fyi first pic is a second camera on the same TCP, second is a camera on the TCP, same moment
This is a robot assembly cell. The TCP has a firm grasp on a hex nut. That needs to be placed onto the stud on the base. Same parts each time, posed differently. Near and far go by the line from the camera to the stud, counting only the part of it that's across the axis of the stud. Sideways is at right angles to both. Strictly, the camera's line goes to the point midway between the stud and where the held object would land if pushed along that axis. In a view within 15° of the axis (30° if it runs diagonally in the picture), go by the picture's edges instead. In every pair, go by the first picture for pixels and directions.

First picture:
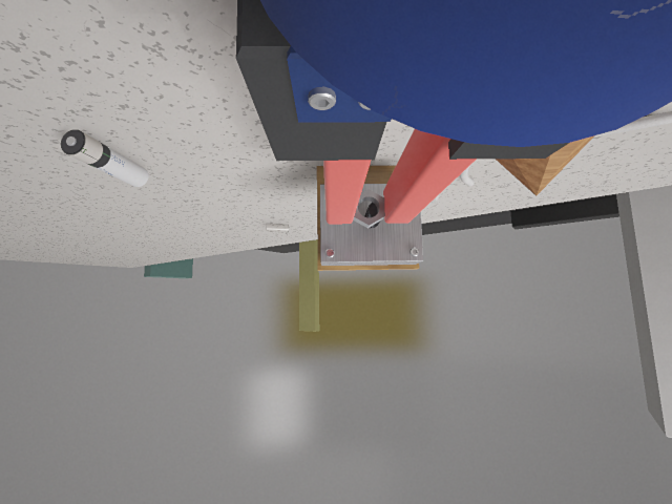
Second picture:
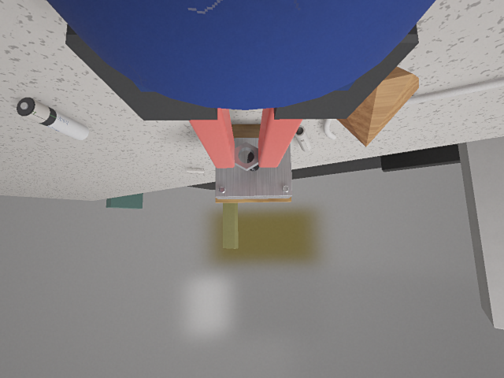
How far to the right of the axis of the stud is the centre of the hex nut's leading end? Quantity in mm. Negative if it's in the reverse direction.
-4.4

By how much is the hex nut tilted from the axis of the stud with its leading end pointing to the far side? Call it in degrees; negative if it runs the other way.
3

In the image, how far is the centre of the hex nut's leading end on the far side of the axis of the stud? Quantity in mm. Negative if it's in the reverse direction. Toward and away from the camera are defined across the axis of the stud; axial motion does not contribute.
-3.6
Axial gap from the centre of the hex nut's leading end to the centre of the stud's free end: 1.5 mm

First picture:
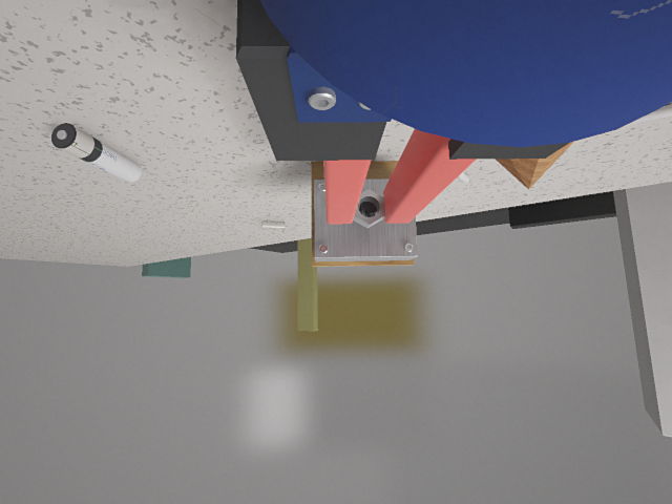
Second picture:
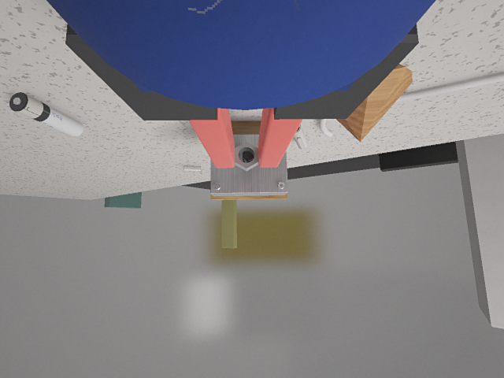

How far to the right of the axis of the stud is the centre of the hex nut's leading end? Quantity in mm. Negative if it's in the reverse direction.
-0.1

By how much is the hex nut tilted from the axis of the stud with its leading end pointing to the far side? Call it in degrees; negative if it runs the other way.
-1

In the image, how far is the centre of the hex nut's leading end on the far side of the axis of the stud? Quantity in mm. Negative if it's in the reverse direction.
-4.6

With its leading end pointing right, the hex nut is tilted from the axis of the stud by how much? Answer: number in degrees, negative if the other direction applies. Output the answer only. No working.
0
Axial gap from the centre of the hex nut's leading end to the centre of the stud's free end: 0.5 mm

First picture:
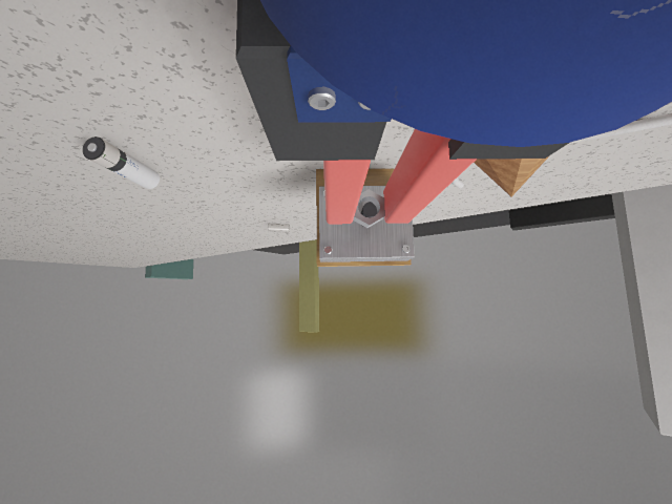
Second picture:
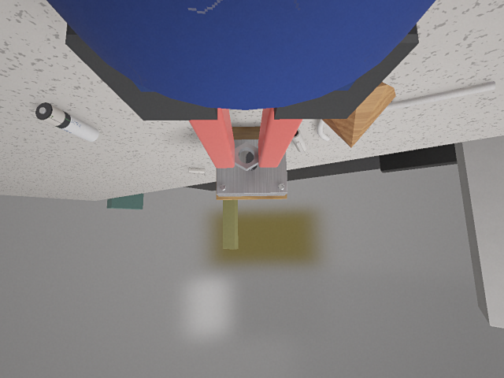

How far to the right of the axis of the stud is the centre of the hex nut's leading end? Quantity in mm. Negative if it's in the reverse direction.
-1.8

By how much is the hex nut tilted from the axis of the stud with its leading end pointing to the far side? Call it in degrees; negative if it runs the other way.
2

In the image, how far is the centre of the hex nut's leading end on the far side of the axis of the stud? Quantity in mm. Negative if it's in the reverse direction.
-7.2

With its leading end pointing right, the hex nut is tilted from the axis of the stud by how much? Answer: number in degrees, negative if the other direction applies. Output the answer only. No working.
-2
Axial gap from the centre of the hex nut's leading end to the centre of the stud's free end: 17.5 mm

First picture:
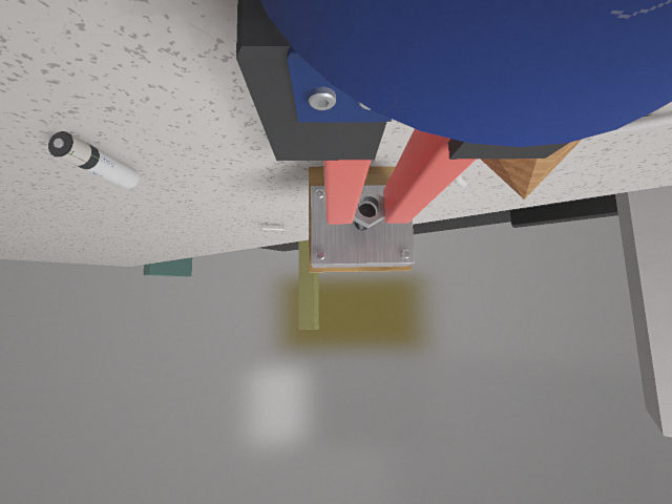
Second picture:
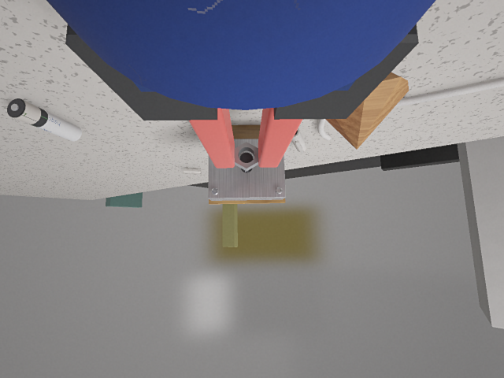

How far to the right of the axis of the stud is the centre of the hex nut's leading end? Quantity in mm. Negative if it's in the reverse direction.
0.0

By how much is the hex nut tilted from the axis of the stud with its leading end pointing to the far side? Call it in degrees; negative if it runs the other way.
0

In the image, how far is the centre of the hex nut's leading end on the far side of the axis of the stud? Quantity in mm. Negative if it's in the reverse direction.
0.0

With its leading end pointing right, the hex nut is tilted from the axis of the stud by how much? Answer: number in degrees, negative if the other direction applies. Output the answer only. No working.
0
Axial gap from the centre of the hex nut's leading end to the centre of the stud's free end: 1.1 mm

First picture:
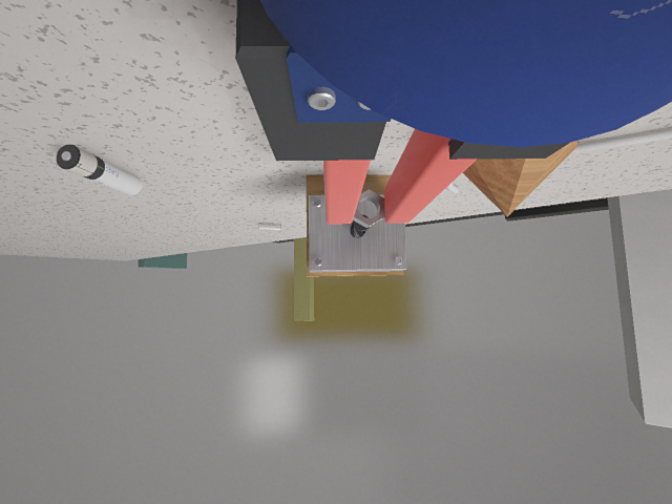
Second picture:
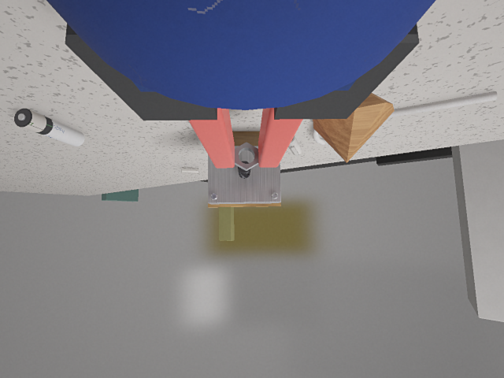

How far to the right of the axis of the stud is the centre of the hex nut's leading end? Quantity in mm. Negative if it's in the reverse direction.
1.1

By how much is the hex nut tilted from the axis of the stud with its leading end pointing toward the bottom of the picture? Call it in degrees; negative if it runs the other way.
-3

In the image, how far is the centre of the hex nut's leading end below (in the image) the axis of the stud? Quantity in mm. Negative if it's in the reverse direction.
-4.2

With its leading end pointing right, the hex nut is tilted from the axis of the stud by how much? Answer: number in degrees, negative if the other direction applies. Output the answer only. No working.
-2

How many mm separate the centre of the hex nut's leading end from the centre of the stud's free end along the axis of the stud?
Can't tell exactly at this size: probably 0 to 17 mm. A closer look would settle it.
